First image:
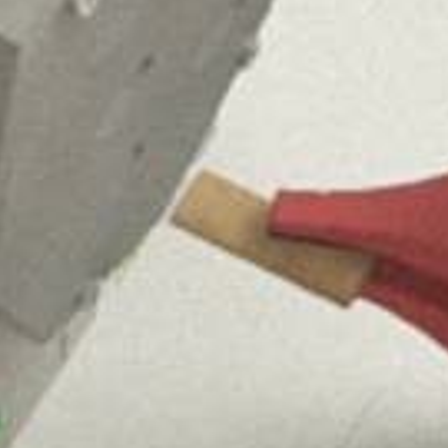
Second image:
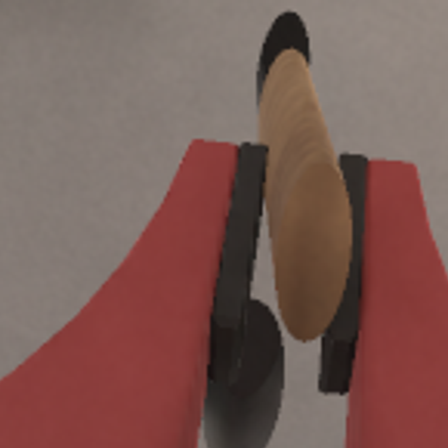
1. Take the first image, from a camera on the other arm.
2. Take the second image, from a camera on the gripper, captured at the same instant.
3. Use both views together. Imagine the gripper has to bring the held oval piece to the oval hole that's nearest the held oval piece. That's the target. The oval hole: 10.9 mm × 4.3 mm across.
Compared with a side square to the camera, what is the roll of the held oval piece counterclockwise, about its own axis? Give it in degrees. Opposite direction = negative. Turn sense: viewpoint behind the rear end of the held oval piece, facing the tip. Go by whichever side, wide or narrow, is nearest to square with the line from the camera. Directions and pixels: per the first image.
-29
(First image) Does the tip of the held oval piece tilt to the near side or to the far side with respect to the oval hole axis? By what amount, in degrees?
4° to the far side
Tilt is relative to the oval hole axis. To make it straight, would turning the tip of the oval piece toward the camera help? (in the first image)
Yes
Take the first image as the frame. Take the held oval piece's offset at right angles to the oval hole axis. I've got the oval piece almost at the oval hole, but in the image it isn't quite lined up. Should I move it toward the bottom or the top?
bottom
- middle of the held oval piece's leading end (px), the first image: (186, 195)
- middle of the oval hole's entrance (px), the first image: (124, 171)
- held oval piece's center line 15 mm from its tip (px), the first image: (276, 239)
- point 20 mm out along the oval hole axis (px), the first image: (245, 229)
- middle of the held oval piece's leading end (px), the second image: (285, 116)
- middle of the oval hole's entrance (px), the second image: (282, 74)
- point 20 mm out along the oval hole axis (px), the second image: (277, 148)
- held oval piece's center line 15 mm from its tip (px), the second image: (297, 175)
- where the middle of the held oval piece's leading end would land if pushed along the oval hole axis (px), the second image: (287, 81)
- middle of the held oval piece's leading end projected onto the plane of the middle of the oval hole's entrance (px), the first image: (126, 167)
